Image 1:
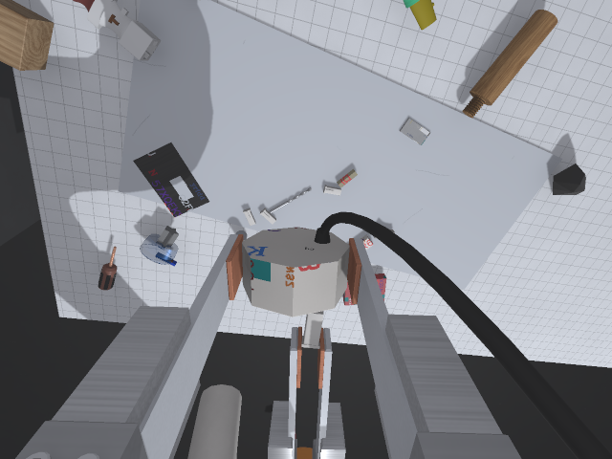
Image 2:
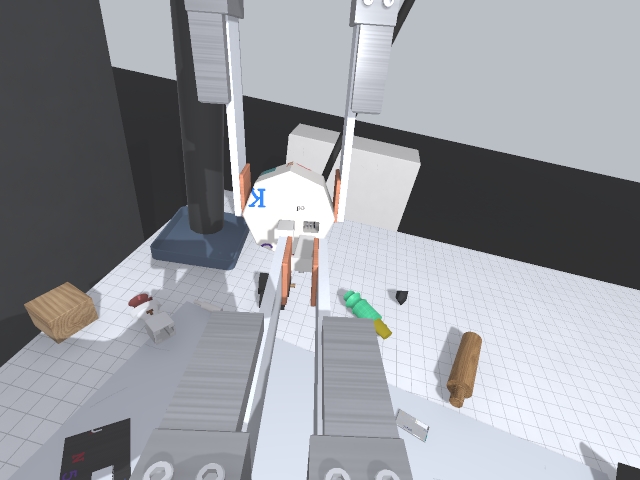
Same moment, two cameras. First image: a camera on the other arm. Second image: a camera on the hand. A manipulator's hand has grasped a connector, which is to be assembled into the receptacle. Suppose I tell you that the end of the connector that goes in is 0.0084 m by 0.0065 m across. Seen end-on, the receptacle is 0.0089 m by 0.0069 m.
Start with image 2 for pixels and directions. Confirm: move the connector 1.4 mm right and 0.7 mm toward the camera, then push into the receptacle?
Not yet. Tilt the connector's rear end 5° right and 4° toward the camera, pivoting on its leading end. Then make that move, and guide it straight in.
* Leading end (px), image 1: (315, 309)
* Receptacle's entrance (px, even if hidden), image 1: (320, 283)
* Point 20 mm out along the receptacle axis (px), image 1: (318, 317)
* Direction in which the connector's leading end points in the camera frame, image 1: [0.12, -0.92, -0.37]
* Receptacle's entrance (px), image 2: (311, 227)
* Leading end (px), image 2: (307, 240)
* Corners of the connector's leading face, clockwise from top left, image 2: (299, 234), (315, 235), (315, 246), (299, 245)
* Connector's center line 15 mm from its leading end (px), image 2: (303, 255)
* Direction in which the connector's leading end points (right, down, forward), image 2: [0.09, -0.48, 0.87]
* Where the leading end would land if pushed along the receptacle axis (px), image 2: (308, 228)
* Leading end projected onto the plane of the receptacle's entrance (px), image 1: (317, 282)
